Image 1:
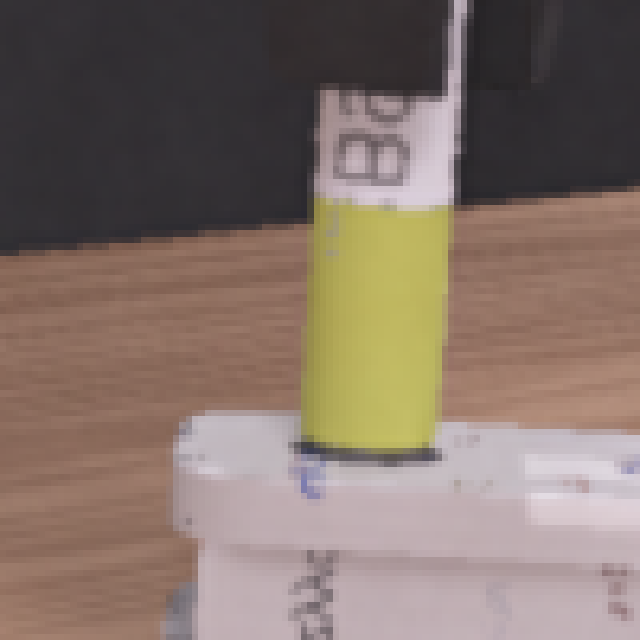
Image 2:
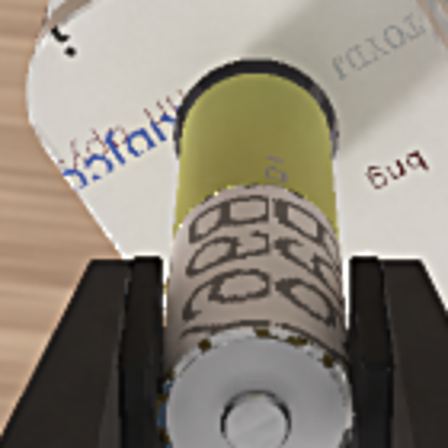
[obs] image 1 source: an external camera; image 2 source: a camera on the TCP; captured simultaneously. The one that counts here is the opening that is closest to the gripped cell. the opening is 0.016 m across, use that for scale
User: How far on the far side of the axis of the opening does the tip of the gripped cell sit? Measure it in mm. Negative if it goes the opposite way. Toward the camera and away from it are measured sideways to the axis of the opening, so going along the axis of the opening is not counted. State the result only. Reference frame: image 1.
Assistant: 0
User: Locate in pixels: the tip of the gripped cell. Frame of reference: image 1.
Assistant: (367, 439)
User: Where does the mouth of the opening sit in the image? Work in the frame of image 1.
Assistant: (366, 450)
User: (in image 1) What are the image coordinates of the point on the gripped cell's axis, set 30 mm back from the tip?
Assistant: (386, 154)
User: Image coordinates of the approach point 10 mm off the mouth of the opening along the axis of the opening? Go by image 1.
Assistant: (373, 356)
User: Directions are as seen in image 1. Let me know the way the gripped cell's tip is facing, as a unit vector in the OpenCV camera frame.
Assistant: [-0.08, 0.99, 0.14]
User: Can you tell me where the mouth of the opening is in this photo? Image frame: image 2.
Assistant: (255, 135)
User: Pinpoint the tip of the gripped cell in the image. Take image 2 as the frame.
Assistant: (255, 140)
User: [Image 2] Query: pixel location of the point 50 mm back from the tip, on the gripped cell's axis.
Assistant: (255, 417)
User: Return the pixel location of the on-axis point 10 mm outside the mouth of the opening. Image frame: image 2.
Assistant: (255, 178)
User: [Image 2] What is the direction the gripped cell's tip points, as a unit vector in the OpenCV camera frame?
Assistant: [0.00, -0.39, 0.92]
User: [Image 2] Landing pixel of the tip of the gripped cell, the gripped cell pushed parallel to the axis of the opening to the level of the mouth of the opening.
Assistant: (255, 135)
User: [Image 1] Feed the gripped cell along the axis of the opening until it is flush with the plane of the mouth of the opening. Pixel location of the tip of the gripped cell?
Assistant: (366, 450)
